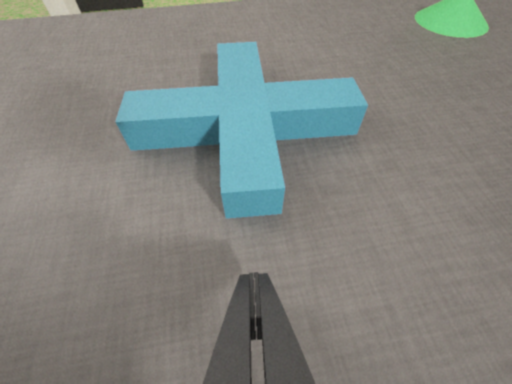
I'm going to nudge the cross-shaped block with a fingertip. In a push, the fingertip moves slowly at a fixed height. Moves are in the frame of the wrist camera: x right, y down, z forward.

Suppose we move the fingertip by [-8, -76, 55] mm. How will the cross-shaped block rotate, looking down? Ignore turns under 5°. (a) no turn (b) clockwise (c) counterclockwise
a
